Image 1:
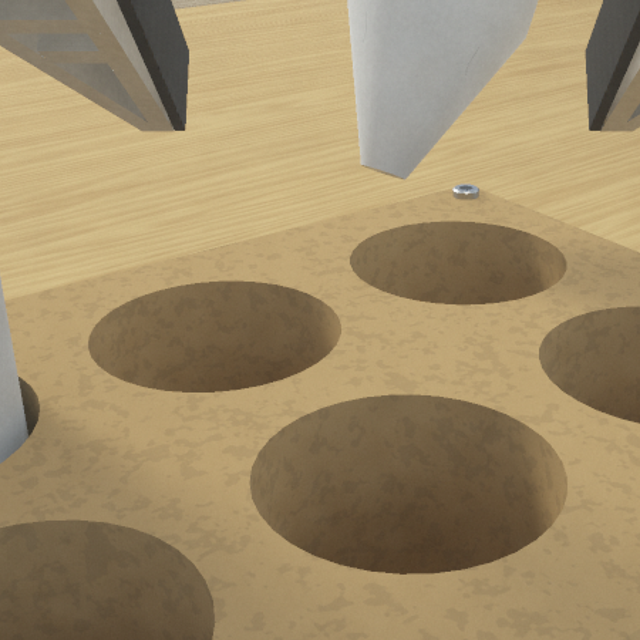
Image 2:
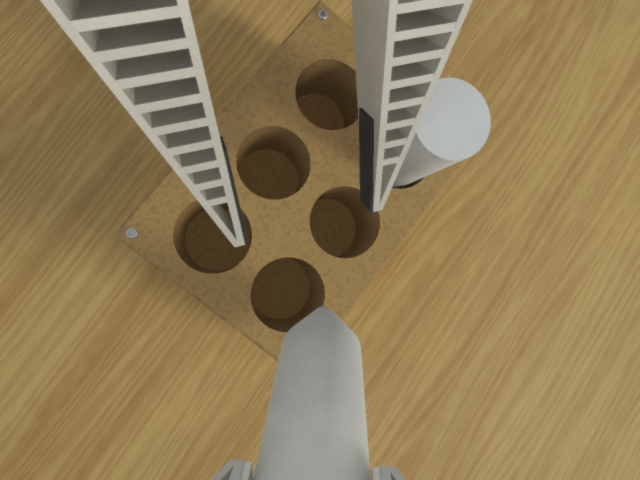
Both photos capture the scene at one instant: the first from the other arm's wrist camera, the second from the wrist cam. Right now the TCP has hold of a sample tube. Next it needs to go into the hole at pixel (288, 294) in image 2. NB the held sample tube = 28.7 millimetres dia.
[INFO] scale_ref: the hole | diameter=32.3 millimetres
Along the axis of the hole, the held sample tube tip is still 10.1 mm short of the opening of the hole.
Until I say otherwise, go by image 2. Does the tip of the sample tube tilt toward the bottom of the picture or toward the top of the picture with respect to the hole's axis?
up
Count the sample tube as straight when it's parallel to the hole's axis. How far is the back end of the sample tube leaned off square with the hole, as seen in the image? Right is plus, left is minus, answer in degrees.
-12°
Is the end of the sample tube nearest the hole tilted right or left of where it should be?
right
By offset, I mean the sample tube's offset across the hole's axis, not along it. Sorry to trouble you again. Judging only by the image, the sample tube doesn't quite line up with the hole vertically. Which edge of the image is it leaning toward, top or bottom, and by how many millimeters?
Bottom, 7.2 mm
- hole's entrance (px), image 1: (457, 259)
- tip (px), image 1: (383, 172)
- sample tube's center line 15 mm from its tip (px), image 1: (413, 77)
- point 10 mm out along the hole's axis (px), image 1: (460, 195)
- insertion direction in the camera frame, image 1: [0.00, 0.89, 0.45]
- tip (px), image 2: (323, 313)
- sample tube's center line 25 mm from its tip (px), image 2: (321, 350)
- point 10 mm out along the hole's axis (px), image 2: (291, 296)
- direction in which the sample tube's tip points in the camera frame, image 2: [0.04, -0.38, 0.93]
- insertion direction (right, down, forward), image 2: [-0.18, 0.04, 0.98]
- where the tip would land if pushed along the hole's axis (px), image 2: (319, 310)
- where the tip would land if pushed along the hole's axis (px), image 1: (383, 233)
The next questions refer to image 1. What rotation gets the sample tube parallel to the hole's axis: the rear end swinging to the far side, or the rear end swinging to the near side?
near side
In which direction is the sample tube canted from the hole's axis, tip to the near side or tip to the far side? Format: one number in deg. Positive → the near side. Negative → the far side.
22
